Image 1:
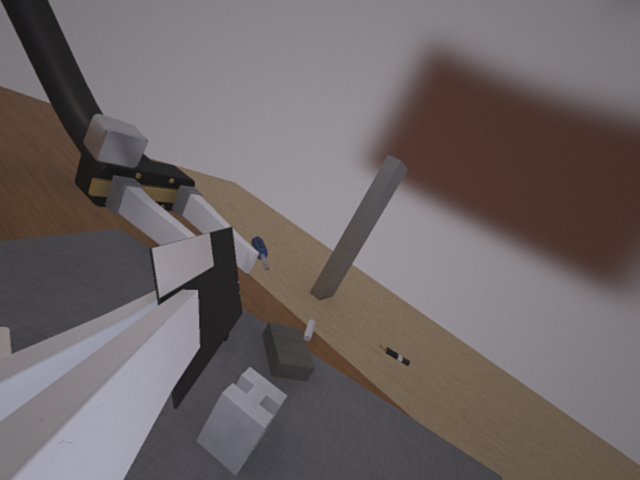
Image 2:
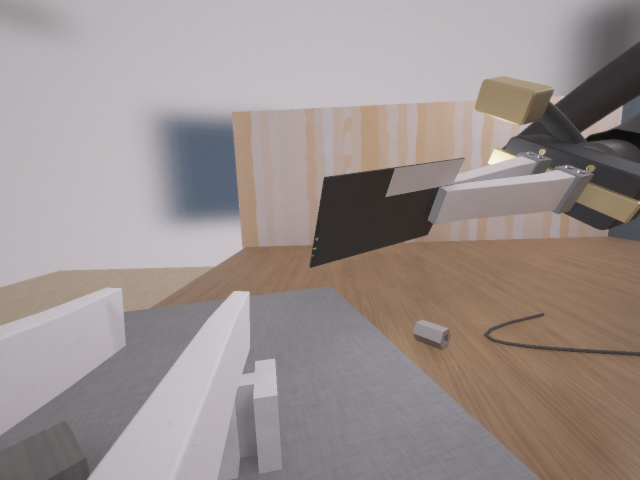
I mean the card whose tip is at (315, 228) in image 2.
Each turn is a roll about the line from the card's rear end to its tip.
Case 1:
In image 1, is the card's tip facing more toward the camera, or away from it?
away

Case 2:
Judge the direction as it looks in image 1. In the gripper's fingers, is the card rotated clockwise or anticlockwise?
anticlockwise
